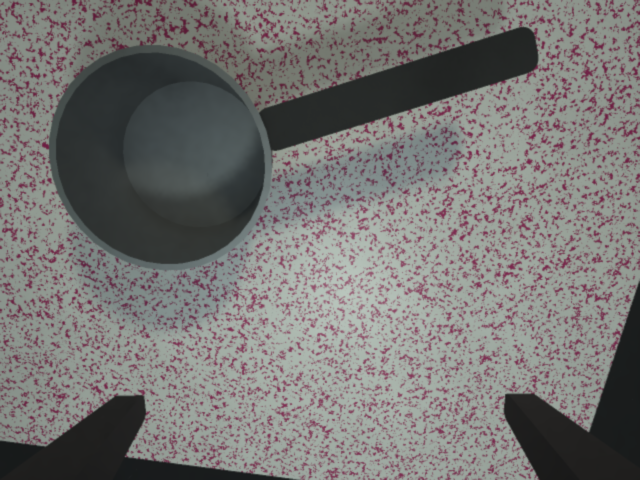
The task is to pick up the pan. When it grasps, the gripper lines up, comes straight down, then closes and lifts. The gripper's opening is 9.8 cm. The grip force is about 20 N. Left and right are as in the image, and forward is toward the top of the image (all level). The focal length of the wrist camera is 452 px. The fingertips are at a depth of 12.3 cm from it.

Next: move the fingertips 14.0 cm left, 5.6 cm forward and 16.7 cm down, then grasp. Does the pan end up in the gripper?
Yes.
